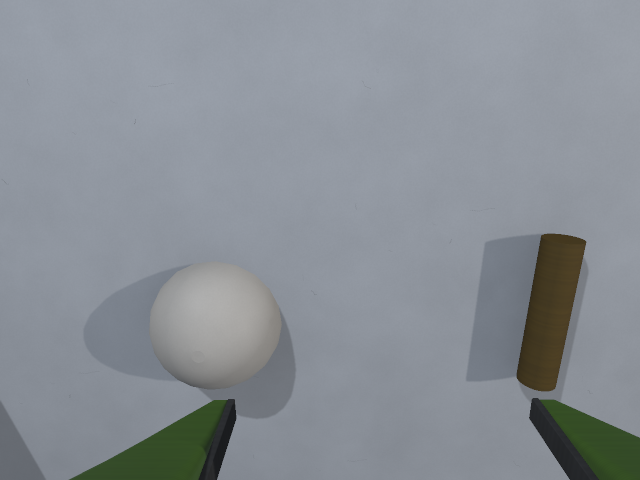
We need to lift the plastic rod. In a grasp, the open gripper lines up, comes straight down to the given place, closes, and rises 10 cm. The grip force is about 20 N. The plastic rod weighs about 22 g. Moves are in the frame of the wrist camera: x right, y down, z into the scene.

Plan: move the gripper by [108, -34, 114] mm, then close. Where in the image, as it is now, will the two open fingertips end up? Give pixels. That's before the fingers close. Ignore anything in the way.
[499, 247] and [630, 245]

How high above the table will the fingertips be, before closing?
10 mm

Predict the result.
It's held firmly, and lifts cleanly.

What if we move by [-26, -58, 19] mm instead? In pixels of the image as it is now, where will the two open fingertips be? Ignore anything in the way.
[154, 162] and [394, 158]

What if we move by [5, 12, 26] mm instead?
[271, 412] and [499, 412]

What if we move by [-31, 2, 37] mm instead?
[159, 366] and [366, 365]

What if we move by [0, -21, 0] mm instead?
[235, 311] and [529, 309]

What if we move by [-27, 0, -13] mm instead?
[81, 435] and [421, 436]

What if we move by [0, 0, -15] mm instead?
[219, 441] and [572, 441]

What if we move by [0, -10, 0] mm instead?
[235, 363] and [529, 362]
